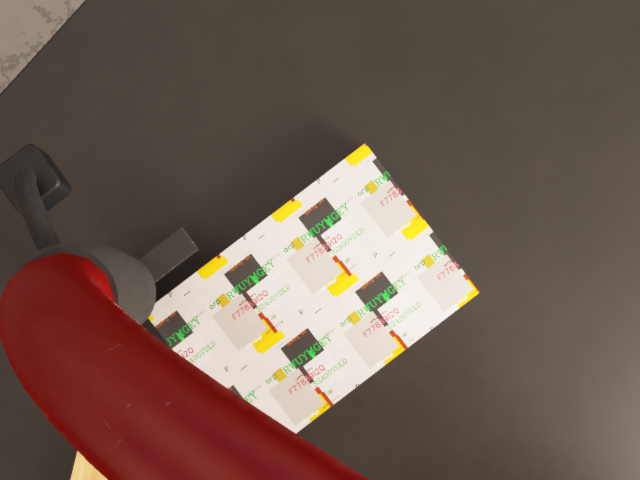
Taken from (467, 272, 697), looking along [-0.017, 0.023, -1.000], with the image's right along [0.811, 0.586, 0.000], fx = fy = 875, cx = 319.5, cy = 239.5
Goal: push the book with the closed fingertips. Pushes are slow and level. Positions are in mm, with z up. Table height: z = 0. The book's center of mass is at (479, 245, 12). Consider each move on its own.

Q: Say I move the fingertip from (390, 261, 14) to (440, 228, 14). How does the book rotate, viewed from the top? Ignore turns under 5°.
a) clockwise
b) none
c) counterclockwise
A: c

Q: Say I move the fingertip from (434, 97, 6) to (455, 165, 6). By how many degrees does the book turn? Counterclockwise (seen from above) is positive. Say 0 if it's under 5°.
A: 0

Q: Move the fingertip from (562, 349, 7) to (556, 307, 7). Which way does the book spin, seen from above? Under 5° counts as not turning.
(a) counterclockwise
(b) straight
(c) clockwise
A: c

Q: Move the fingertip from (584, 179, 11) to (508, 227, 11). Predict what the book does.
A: It slides along with almost no turn.

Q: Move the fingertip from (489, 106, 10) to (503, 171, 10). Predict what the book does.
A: It slides, and turns counterclockwise by about 10° (seen from above).

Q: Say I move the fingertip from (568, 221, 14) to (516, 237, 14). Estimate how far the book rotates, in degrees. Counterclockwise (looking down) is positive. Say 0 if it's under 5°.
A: 0

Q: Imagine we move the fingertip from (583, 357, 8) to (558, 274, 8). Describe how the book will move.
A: It slides, and turns clockwise by about 15° (seen from above).

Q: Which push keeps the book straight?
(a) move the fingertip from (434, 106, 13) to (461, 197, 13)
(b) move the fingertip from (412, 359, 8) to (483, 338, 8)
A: (a)
